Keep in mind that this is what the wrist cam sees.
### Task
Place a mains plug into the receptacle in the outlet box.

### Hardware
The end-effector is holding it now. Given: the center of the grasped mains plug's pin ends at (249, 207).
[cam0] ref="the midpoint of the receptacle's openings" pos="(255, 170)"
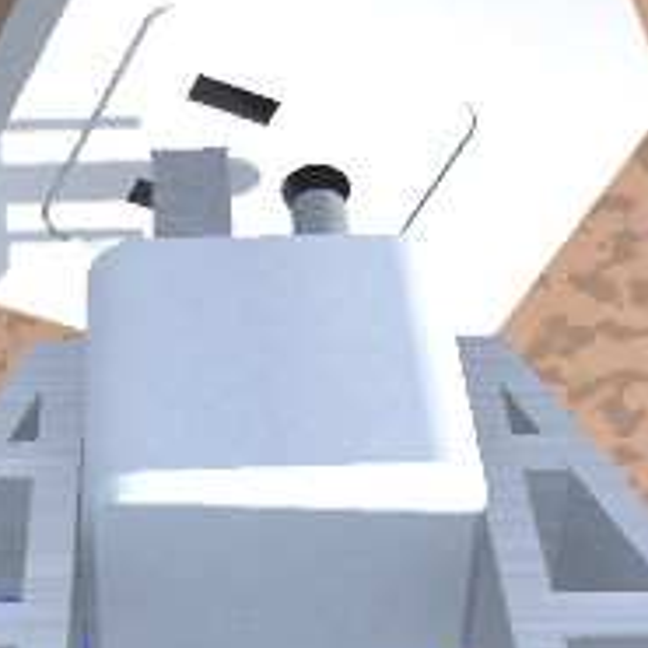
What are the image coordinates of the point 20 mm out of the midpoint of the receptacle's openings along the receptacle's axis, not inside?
(268, 344)

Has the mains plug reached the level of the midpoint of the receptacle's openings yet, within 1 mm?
No

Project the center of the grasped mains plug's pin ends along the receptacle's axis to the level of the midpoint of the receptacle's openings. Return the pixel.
(247, 175)

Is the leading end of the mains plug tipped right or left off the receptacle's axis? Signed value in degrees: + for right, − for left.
-1

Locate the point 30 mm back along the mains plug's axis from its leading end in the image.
(274, 500)

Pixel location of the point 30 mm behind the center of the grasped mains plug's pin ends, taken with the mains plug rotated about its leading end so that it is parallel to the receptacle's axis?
(268, 500)

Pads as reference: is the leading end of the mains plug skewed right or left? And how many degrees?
Left, 1 degree

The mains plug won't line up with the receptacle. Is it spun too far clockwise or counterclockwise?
It's spun 25° too far counterclockwise.

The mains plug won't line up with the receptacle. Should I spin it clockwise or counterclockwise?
Spin it 25° clockwise.

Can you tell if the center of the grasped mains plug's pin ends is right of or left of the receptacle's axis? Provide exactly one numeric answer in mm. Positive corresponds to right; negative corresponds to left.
-1

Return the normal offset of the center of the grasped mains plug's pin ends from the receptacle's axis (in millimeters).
1 mm
